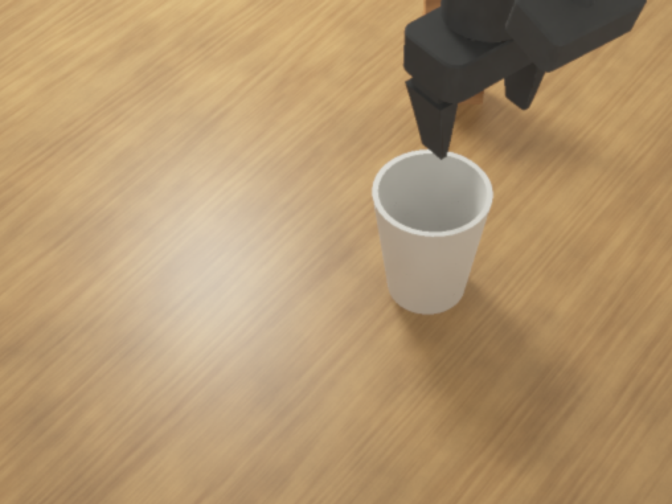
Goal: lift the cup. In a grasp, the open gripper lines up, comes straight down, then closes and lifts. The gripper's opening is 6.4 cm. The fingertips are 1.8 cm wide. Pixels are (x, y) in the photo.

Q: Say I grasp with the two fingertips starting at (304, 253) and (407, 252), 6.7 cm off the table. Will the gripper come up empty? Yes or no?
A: Yes
